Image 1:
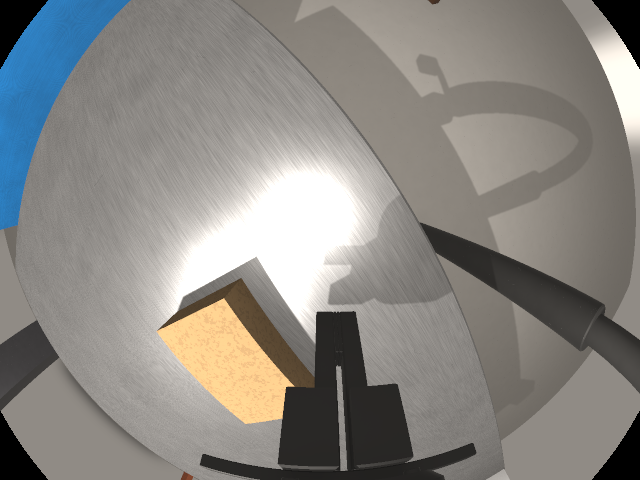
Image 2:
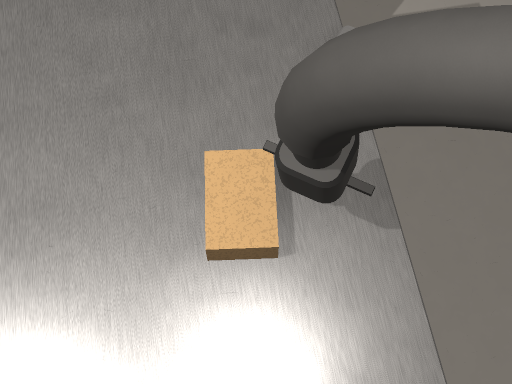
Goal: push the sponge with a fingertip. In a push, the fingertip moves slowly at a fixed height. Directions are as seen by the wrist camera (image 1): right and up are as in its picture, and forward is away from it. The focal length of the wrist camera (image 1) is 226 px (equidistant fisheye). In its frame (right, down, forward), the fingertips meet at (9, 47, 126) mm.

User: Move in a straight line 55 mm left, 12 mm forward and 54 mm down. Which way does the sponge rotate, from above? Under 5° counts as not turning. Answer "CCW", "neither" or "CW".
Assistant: CW
